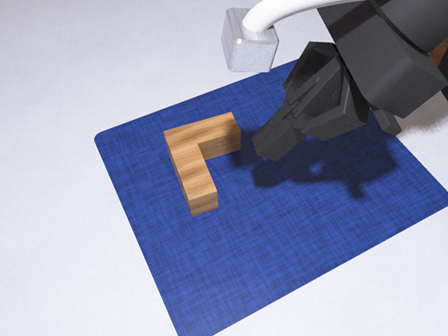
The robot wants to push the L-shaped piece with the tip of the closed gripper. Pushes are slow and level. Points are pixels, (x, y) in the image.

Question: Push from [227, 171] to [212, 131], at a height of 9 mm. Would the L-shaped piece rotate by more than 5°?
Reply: Yes

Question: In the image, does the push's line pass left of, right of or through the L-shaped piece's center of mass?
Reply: Right of it

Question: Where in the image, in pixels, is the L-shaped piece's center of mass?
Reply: [199, 157]

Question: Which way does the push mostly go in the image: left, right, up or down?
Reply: up
